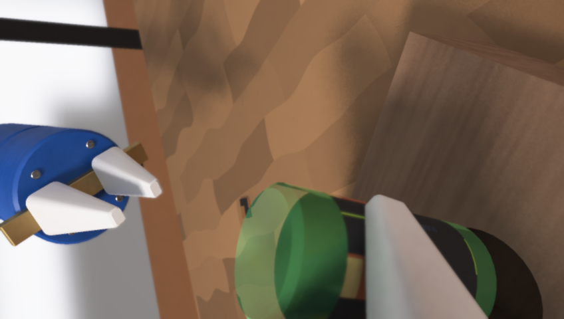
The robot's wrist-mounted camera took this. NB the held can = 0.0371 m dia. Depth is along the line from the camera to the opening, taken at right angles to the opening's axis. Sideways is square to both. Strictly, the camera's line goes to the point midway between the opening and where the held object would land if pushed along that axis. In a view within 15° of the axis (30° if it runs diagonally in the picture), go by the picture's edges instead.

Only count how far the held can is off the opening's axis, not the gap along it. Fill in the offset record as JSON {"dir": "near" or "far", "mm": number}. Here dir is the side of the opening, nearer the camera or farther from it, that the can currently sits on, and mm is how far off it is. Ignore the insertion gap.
{"dir": "near", "mm": 5.8}

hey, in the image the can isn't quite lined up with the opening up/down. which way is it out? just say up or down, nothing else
up

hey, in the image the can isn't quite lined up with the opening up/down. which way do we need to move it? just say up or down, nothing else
down

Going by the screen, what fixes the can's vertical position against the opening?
Bring it lower

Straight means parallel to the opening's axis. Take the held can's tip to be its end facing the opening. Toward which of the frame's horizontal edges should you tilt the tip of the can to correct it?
Toward the top edge
